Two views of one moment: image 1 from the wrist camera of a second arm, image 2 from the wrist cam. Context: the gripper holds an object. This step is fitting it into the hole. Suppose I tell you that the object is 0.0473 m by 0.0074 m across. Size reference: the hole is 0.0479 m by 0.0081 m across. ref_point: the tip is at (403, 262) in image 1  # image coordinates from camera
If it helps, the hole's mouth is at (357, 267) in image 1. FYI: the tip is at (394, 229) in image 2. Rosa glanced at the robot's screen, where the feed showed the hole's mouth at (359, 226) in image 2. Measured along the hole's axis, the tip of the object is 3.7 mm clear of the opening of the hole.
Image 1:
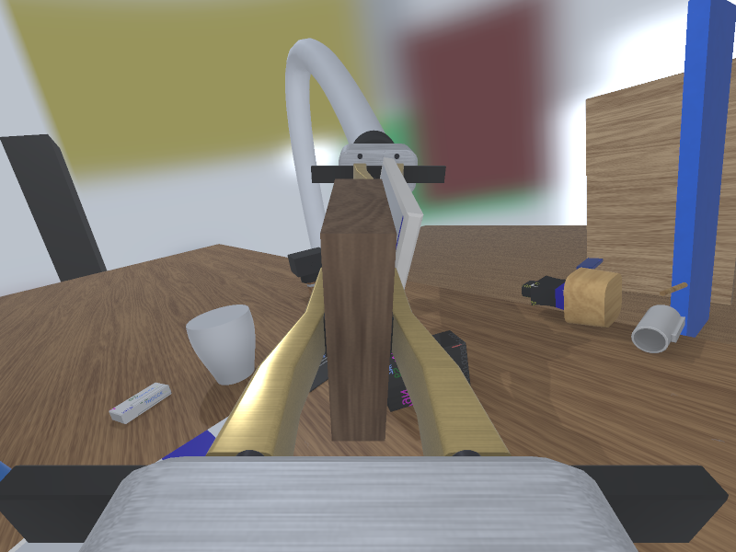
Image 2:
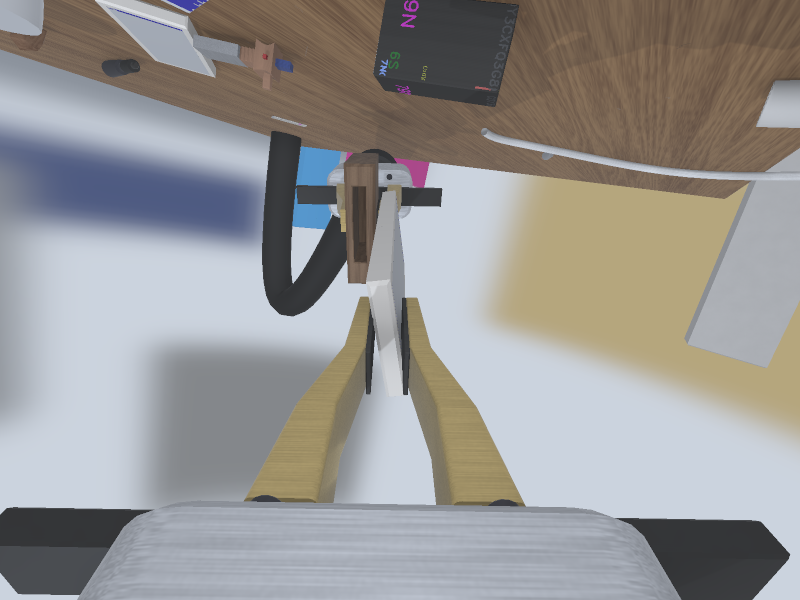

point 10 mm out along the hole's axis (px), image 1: (357, 257)
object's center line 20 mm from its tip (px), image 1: (398, 243)
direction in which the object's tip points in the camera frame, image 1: [0.02, 0.50, -0.87]
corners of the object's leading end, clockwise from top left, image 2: (385, 193), (393, 192), (402, 262), (394, 263)
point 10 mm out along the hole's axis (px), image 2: (358, 231)
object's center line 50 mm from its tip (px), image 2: (392, 263)
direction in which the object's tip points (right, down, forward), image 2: [0.03, -0.48, 0.88]
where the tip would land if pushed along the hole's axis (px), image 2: (394, 227)
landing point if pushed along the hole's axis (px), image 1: (404, 266)
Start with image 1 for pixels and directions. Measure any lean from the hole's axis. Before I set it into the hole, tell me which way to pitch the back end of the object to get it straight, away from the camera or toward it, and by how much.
Away from the camera by 2.3°
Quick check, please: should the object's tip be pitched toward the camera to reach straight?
Yes
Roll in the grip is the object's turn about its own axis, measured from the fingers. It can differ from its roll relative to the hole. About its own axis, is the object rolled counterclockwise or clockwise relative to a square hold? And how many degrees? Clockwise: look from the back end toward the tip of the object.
counterclockwise, 8.4 degrees
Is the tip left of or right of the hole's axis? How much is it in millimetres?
right, 21.1 mm
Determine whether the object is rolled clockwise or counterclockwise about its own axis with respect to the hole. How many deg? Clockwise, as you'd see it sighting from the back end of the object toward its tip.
counterclockwise, 8.4 degrees
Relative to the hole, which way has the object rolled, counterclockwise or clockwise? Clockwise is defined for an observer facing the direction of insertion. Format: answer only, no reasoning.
counterclockwise
